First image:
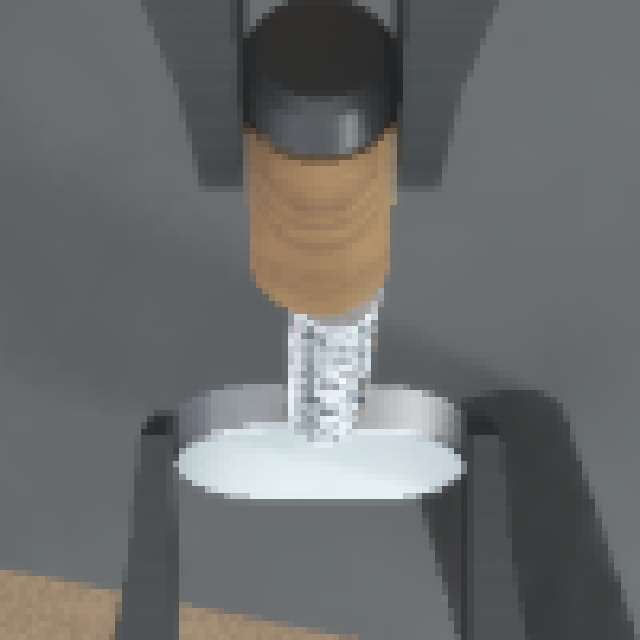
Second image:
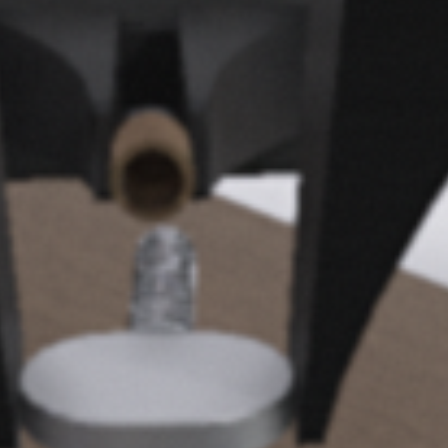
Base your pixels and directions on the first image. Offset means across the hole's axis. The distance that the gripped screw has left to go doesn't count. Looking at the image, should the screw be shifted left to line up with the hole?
Yes
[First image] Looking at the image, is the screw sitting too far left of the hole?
No
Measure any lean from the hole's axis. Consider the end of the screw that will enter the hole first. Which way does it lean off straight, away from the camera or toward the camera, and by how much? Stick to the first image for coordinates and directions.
Toward the camera, 9.0°
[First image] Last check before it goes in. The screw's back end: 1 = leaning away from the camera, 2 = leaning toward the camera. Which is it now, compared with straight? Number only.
1
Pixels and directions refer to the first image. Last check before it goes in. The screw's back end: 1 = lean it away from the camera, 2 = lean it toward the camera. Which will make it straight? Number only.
2
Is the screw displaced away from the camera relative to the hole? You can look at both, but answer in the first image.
Yes
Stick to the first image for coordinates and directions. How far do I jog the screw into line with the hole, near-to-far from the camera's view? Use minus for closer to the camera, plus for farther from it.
-6.5 mm
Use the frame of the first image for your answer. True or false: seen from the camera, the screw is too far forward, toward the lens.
False
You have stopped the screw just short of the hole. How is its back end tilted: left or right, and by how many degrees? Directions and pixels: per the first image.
Left, 2.3°
